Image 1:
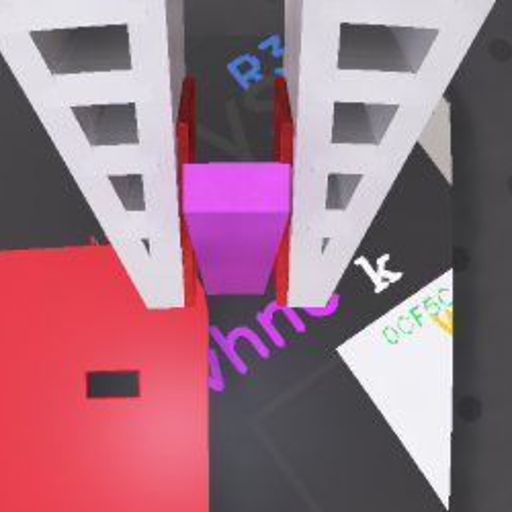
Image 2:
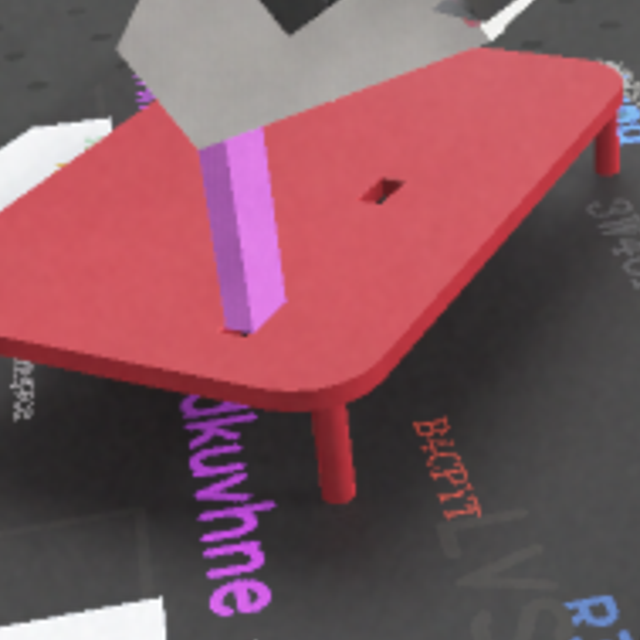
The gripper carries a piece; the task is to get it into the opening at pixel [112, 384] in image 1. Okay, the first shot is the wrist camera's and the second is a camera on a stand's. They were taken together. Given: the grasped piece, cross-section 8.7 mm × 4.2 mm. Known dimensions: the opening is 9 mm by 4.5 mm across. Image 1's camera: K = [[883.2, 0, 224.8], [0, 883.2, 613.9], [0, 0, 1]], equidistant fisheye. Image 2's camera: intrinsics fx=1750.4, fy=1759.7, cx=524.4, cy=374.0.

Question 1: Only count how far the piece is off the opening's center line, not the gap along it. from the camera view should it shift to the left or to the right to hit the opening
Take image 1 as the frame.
to the left
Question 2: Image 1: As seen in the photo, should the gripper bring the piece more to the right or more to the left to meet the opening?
It should bring it more to the left.
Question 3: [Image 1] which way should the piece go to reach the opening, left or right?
left
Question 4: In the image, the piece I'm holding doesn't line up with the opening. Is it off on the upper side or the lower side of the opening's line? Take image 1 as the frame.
upper
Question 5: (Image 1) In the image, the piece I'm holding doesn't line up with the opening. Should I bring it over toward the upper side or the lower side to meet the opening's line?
lower
